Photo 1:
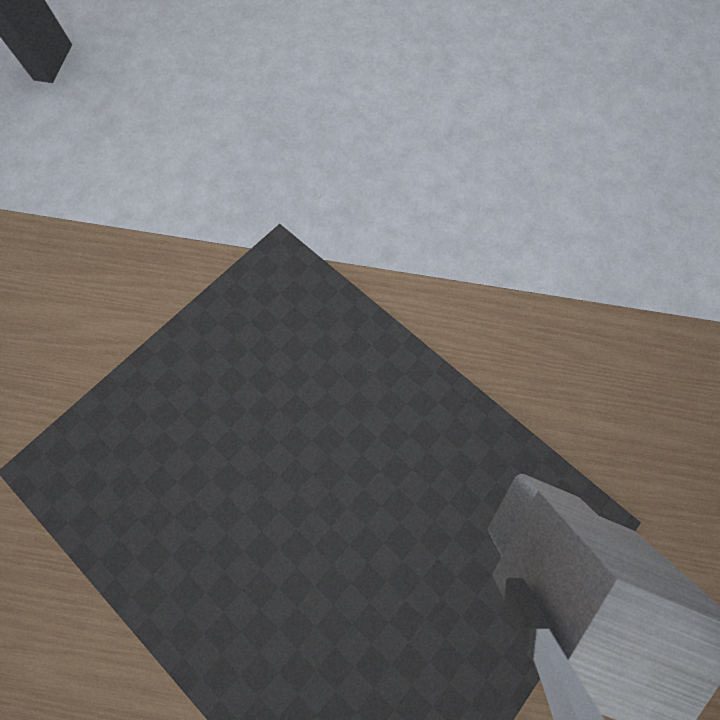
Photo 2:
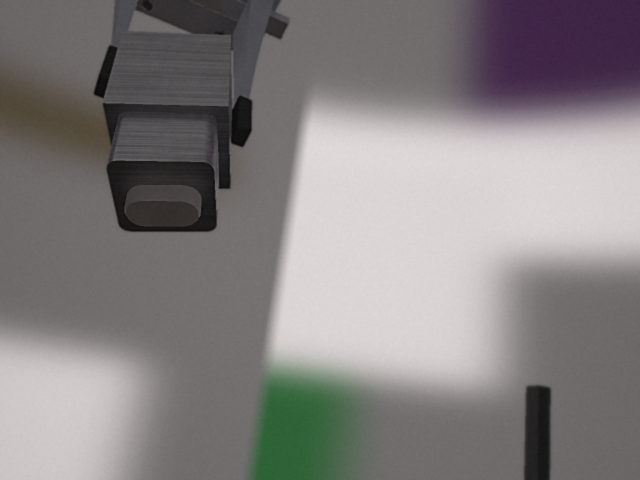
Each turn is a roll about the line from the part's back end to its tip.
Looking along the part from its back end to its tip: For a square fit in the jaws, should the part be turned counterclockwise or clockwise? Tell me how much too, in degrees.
22 degrees counterclockwise
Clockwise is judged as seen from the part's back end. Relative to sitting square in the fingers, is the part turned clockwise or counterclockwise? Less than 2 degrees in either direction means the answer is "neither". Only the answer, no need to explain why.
clockwise
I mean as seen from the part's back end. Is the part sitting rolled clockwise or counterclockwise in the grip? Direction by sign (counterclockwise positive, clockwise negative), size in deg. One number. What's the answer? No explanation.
-22
